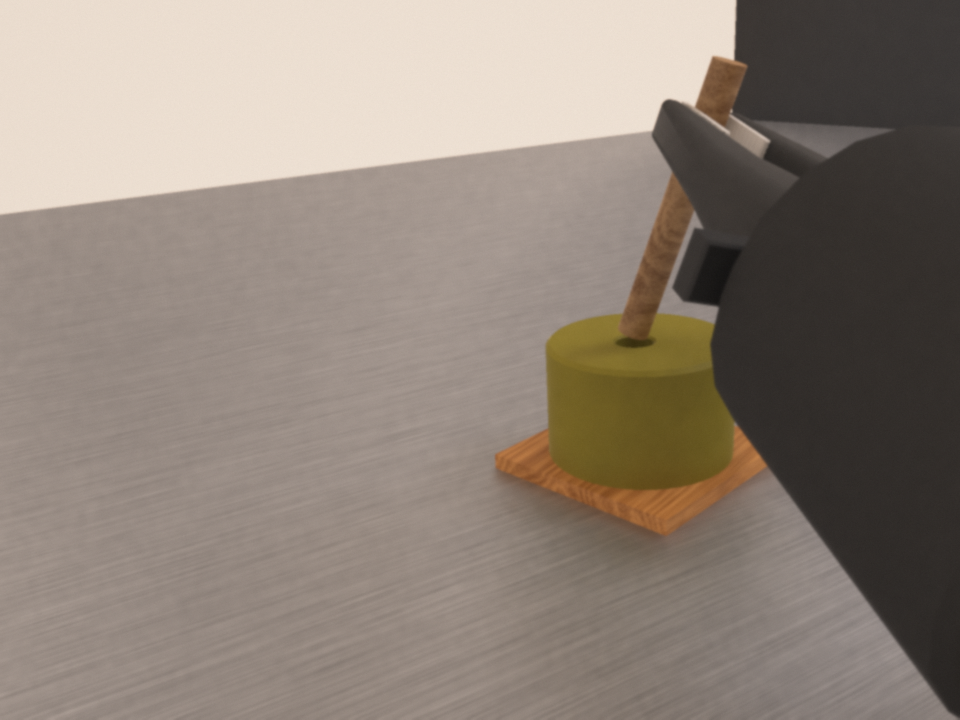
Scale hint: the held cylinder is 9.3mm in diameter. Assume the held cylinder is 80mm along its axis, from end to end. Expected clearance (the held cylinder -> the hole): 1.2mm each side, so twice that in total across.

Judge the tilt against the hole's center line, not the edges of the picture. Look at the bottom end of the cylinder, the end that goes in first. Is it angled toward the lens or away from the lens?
away
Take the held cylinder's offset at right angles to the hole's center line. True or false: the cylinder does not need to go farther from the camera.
False
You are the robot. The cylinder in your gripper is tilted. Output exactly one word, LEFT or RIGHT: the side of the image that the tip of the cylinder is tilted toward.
LEFT
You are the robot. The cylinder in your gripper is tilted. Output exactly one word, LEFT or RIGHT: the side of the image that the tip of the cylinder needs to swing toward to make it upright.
RIGHT
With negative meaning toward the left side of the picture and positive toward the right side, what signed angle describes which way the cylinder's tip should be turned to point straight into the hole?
+18°
